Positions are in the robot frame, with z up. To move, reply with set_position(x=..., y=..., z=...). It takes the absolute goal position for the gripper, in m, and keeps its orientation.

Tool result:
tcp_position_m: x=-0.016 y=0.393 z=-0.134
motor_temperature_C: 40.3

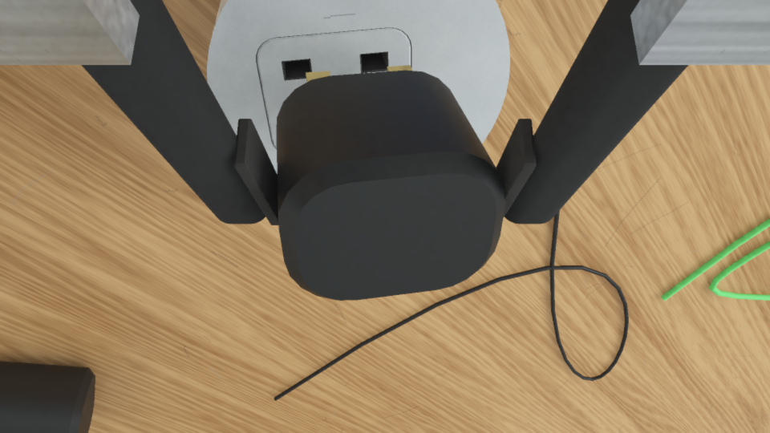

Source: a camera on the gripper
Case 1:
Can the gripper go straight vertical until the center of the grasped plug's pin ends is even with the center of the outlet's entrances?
set_position(x=-0.016, y=0.393, z=-0.143)
